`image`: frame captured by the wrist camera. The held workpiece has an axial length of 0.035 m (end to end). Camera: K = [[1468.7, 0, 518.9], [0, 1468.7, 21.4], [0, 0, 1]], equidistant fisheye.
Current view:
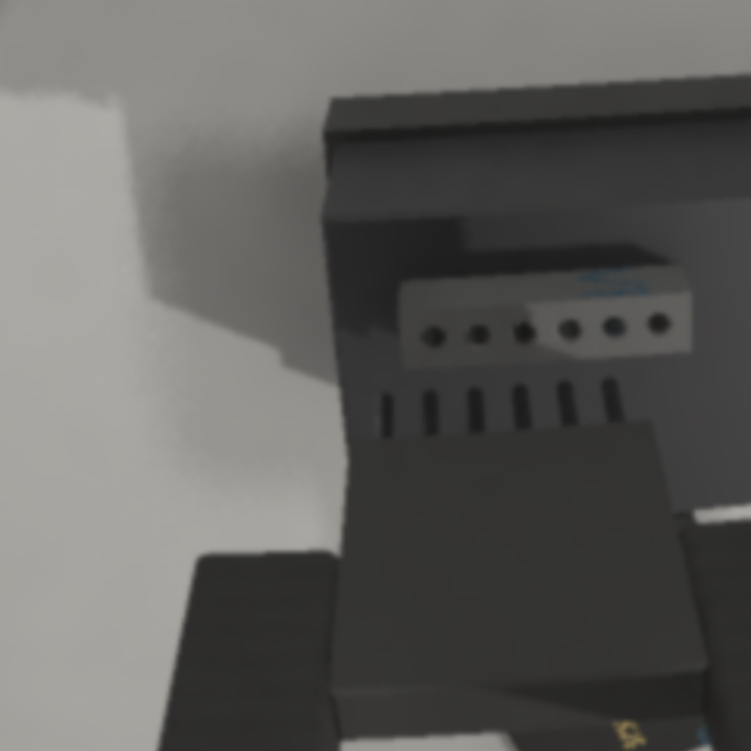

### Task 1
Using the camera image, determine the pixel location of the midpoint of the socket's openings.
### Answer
x=546, y=332
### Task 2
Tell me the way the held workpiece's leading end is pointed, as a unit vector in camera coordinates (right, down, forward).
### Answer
[-0.05, -0.32, 0.95]
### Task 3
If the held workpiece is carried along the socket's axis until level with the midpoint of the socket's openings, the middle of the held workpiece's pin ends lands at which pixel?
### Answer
x=497, y=384
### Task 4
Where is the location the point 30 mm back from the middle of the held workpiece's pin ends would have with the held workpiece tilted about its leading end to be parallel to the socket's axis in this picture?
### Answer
x=511, y=630
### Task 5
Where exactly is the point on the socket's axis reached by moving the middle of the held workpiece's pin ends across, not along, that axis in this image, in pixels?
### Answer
x=547, y=340
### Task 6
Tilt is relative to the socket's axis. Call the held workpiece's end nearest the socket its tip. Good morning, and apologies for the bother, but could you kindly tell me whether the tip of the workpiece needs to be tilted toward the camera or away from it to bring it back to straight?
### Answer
Away
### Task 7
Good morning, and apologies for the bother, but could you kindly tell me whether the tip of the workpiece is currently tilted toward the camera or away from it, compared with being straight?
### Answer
Toward
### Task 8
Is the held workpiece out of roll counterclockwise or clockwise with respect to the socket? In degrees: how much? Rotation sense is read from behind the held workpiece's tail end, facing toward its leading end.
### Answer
Counterclockwise, 1°
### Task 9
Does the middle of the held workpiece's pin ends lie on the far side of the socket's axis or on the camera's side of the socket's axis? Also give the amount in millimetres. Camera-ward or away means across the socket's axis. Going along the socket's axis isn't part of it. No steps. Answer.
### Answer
Far side, 4 mm
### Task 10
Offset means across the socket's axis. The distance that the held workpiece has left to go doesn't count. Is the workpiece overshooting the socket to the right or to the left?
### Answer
left
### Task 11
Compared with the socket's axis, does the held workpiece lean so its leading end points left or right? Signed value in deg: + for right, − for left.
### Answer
0
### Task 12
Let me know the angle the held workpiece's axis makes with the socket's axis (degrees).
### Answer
4°
